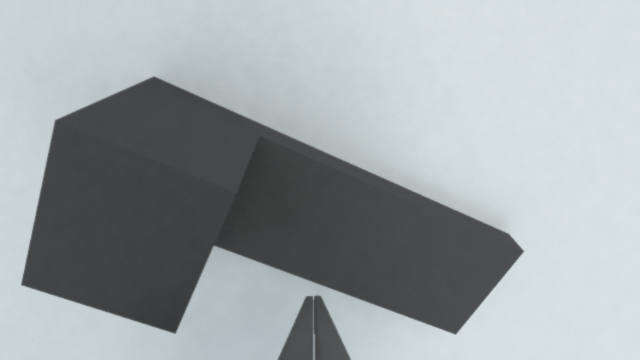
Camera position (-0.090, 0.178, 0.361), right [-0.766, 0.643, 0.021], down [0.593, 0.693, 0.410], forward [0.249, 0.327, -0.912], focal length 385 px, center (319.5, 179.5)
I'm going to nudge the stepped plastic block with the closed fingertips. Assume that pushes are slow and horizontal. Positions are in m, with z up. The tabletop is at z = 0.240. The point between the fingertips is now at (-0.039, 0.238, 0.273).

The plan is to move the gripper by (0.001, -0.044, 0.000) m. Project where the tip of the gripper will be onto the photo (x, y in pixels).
(200, 203)

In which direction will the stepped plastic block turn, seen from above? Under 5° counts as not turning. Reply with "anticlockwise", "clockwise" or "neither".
neither
